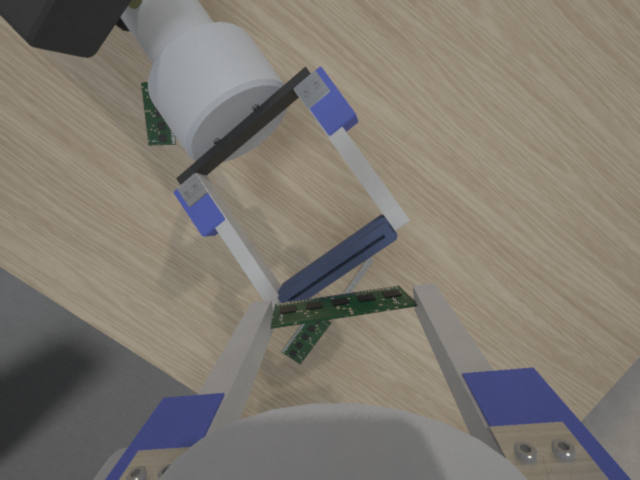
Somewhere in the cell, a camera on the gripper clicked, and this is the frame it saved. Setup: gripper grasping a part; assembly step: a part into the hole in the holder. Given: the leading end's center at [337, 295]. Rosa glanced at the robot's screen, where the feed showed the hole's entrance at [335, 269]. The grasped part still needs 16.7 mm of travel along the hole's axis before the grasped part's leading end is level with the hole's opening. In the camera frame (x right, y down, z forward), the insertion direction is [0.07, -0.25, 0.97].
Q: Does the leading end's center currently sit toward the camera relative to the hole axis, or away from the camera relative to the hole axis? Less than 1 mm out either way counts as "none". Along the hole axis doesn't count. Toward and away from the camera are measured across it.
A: away

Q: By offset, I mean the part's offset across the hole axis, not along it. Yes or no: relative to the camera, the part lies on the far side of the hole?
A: Yes

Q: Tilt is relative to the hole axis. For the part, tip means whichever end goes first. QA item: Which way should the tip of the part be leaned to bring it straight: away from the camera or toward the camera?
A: The tip should be leaned 6° toward the camera.

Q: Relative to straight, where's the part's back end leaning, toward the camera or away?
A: It's leaning toward the camera.

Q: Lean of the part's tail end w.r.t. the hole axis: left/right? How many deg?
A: right, 7 degrees

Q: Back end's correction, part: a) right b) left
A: b

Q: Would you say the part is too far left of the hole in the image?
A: No

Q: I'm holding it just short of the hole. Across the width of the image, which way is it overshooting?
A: To the right.

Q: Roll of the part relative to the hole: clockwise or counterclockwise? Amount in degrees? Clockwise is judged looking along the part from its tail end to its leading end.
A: clockwise, 29 degrees

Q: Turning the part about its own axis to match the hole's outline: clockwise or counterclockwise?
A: counterclockwise

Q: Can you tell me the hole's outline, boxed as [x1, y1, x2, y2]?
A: [288, 234, 384, 301]

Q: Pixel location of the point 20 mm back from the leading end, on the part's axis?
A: [341, 307]

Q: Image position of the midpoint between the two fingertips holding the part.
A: [342, 304]

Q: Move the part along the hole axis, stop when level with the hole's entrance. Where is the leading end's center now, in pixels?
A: [338, 285]

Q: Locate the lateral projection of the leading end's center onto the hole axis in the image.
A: [334, 278]
